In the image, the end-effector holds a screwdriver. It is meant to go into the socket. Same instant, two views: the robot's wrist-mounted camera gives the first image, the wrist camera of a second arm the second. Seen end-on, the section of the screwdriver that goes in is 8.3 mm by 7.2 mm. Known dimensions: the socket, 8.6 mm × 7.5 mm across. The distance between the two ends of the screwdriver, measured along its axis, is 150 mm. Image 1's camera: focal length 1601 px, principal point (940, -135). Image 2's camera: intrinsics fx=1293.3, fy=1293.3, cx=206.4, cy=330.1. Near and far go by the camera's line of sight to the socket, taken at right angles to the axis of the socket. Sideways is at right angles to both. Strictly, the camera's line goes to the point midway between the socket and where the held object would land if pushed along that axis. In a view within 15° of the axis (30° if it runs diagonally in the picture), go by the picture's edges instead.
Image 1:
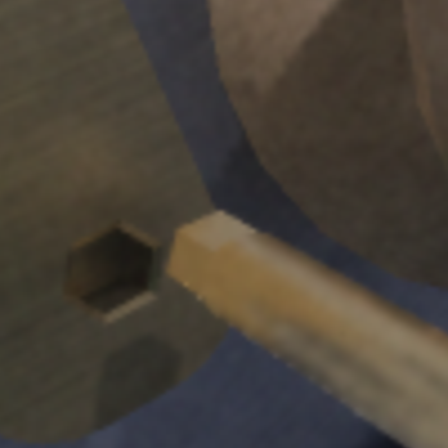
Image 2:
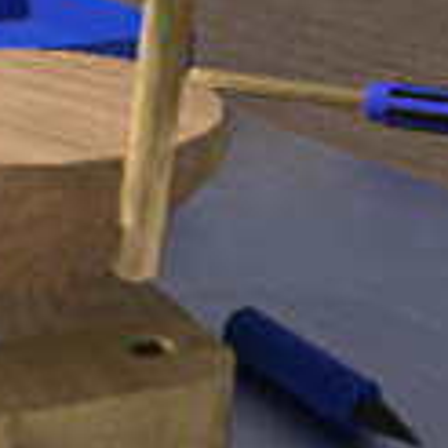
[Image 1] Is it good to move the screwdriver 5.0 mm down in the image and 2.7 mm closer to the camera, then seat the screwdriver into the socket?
No. Swing the screwdriver's tail end 4 degrees up in the image and 4 degrees closer to the camera, pivoting on its leading end. Turn it 4 degrees counterclockwise, as seen from its tail end. Then make that move, and guide it straight in.
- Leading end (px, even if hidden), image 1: (207, 251)
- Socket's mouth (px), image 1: (114, 271)
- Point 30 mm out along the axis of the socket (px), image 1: (222, 321)
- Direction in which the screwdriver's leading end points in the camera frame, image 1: [-0.70, -0.06, 0.71]
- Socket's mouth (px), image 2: (147, 346)
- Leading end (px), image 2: (132, 273)
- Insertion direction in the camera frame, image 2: [-0.05, 0.90, 0.42]
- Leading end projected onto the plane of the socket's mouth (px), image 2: (130, 334)
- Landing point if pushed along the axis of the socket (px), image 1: (165, 235)
